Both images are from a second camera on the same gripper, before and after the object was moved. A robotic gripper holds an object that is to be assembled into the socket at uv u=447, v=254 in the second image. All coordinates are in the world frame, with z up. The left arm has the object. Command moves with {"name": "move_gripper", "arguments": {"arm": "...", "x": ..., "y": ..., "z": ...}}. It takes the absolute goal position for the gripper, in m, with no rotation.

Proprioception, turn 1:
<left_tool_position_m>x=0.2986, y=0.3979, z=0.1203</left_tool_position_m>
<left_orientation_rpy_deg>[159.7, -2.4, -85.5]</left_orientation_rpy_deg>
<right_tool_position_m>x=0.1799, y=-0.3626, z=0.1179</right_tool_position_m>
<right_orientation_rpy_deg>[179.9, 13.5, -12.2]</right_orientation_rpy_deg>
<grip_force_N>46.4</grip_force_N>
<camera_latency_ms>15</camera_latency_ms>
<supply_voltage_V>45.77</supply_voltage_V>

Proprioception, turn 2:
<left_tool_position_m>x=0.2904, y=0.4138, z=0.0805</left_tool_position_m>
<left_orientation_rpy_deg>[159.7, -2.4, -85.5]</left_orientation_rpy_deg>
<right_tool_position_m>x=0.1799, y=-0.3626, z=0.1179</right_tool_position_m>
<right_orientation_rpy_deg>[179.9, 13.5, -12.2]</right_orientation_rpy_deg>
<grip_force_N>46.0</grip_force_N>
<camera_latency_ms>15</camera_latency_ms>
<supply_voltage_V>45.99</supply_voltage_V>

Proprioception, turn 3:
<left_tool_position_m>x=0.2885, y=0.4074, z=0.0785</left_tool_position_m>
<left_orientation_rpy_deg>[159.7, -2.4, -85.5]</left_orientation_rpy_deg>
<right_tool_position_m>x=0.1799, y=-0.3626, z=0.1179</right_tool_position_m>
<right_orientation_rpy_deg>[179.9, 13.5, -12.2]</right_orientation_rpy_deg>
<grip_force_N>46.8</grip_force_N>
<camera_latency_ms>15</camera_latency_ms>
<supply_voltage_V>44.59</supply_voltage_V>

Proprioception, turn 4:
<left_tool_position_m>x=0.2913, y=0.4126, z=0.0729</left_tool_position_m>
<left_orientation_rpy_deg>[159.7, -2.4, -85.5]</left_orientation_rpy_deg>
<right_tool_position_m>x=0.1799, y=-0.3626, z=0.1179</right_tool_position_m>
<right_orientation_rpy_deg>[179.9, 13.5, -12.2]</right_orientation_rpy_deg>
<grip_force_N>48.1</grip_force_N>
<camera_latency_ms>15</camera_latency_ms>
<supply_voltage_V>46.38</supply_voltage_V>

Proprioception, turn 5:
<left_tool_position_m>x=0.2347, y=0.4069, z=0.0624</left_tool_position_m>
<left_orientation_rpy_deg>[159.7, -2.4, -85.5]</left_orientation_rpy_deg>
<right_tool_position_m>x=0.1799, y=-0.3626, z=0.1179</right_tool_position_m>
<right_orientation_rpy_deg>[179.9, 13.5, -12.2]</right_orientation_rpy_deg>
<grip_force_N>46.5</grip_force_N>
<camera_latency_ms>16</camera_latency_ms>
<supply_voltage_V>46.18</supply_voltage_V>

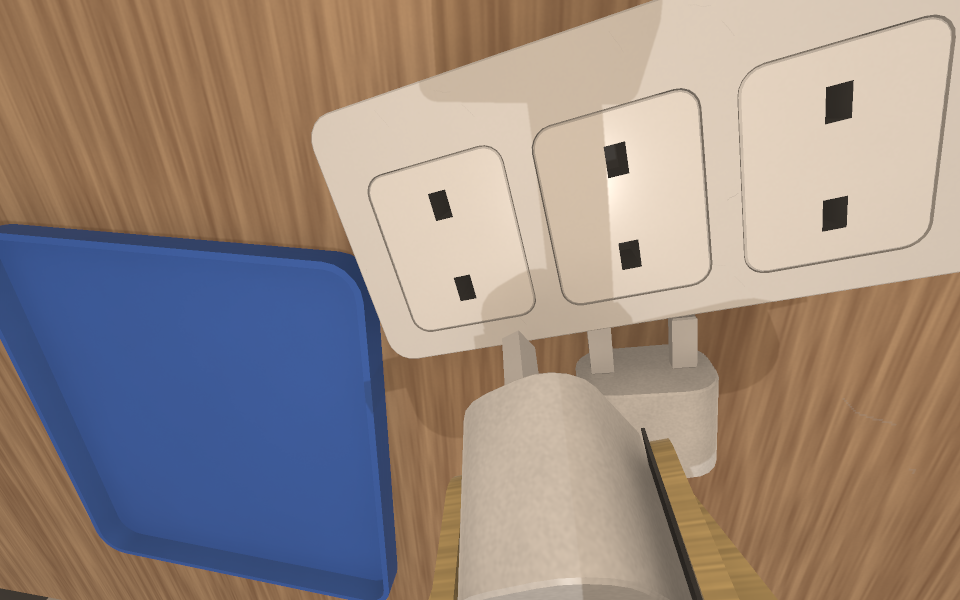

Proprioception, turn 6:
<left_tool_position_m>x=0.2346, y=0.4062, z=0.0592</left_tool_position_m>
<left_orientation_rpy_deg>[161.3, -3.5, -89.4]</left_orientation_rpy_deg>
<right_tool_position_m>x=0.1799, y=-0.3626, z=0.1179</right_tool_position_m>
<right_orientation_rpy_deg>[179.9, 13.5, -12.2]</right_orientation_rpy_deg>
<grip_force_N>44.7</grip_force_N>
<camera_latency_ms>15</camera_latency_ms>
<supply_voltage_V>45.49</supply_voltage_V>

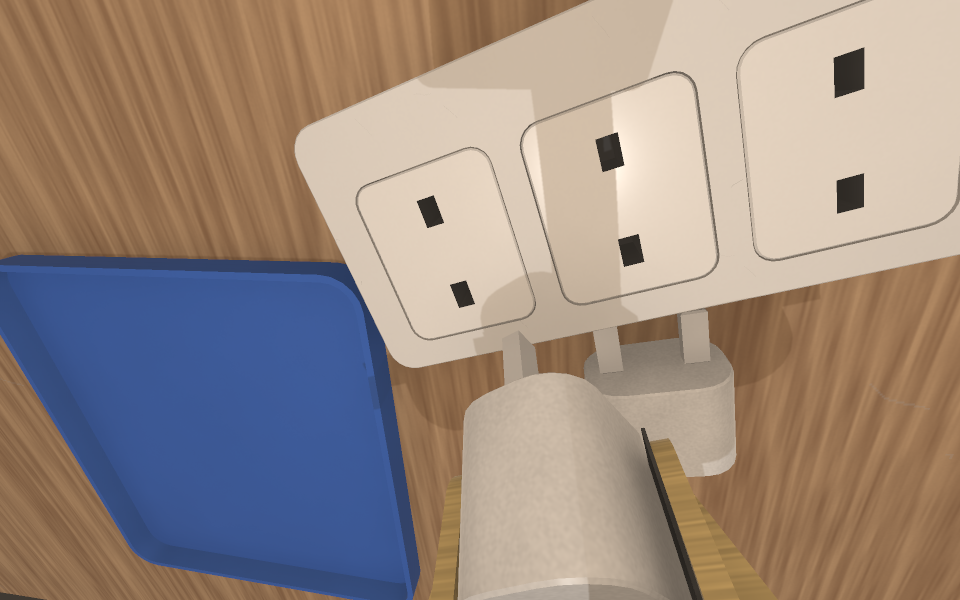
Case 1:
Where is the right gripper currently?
x=0.1799, y=-0.3626, z=0.1179

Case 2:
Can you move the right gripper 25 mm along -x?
{"name": "move_gripper", "arguments": {"arm": "right", "x": 0.1549, "y": -0.3626, "z": 0.1179}}

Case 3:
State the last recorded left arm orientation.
[161.3, -3.5, -89.4]

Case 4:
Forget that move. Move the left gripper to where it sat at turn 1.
{"name": "move_gripper", "arguments": {"arm": "left", "x": 0.2986, "y": 0.3979, "z": 0.1203}}
